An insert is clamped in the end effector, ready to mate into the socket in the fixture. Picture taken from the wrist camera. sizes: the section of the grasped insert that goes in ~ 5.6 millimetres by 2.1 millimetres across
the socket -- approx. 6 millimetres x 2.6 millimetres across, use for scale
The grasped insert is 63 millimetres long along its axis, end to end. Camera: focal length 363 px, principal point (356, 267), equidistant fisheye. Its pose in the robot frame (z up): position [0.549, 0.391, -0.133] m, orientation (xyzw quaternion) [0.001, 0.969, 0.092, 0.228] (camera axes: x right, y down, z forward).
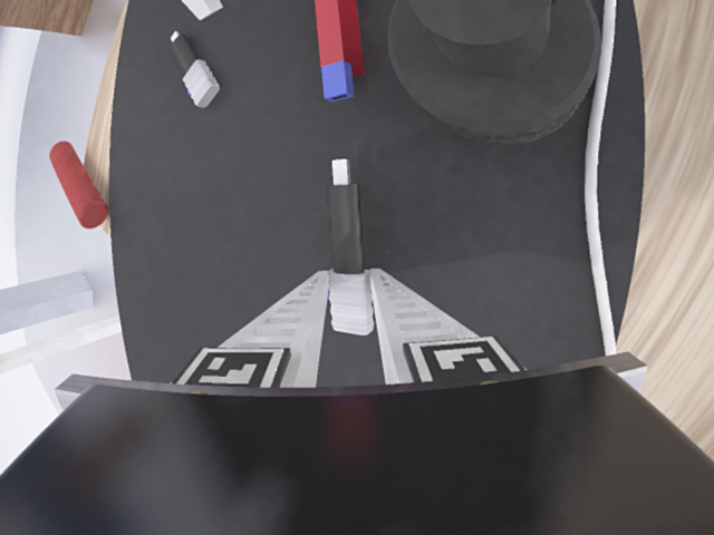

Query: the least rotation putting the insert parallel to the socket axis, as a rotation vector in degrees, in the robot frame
[5, 0, 5]
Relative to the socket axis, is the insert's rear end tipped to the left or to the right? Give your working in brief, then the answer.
Leading end at (340, 159)
50 mm back along its center line: (350, 296)
If it were straight, that would be at (355, 301)
The difference has a component of 4.3 px to the left
At about 2.75 px/mm, that's 4.3 / 2.75 = 1.6 mm
Its rear end leans asin(1.6 / 50) = 2° that way, so its leading end points to the right
So: left
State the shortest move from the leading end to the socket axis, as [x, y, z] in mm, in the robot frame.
[0.1, 0.0, -3.9]
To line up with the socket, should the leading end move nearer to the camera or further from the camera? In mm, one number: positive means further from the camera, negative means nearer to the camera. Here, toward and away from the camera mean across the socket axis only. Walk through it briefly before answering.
Leading end at (340, 159), socket at (339, 97)
Gap along the axis ≈ 24.1 mm
Pushed straight in, it lands at (334, 94)
Its miss has a component of 3.0 px nearer to the camera
Scale that way ≈ 0.86 px/mm
Offset = 3.0 / 0.86 = 3.5 mm
So: 3.5
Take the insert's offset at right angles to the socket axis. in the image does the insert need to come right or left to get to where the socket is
right
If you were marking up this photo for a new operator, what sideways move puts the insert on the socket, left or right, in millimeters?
Right, 1.8 mm
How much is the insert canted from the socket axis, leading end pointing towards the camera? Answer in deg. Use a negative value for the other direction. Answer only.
7
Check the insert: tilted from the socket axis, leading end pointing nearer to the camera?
yes
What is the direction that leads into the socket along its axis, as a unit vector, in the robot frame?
[0.06, -1.00, 0.00]
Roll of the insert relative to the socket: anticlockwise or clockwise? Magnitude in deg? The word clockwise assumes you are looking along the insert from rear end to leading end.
Hard to tell from this view: probably between 22 degrees clockwise and 10 degrees anticlockwise. I'd look again from closer, or from another side.
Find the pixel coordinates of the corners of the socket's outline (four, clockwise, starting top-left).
(330, 98), (345, 94), (348, 96), (333, 99)
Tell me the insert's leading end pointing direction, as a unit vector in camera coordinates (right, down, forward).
[-0.07, -0.96, -0.26]
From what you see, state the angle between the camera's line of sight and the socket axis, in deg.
72 degrees
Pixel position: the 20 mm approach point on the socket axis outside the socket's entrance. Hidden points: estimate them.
(344, 149)
